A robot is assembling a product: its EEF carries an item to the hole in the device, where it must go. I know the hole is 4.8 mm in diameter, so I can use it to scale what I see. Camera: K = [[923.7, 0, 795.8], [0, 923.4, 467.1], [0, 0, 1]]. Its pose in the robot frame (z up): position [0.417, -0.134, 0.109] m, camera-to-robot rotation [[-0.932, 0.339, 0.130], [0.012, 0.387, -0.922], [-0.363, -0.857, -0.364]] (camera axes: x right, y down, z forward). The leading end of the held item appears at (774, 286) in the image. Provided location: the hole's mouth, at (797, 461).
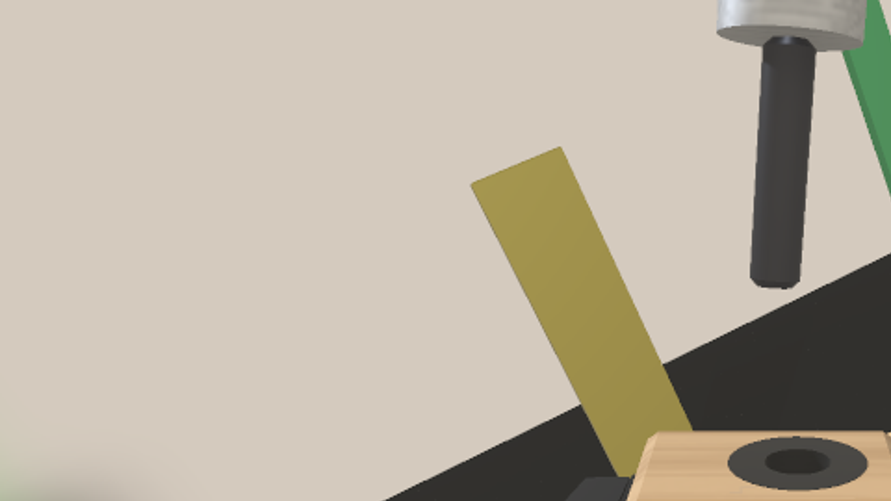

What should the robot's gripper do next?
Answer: Swing the item's rear end 4 degrees to the left and 6 degrees nearer to the camera, pivoting on its leading end. Shift the item 1.8 mm to the right and 12.2 mm nearer to the camera. Then push it straight in.
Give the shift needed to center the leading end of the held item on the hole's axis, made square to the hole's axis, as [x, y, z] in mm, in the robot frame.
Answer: [-1.6, 12.2, -0.7]
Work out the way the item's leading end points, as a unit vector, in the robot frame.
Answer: [0.43, 0.11, -0.90]
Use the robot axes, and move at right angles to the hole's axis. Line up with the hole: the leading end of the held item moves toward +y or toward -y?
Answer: +y
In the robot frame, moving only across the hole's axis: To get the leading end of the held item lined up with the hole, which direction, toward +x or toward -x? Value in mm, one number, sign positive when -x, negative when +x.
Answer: 1.6
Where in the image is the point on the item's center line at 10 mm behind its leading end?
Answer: (782, 153)
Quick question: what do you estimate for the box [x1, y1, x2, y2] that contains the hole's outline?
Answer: [764, 449, 831, 475]
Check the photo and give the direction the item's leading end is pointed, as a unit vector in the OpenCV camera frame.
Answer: [-0.07, 0.96, 0.28]
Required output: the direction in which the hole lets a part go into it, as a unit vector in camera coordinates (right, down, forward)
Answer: [-0.01, 0.92, 0.39]
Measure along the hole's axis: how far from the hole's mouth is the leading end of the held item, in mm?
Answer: 9.9 mm
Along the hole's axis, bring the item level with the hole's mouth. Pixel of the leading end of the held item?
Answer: (774, 406)
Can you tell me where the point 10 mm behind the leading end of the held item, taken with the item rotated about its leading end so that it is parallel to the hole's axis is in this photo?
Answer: (774, 153)
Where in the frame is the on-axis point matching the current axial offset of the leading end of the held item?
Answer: (799, 324)
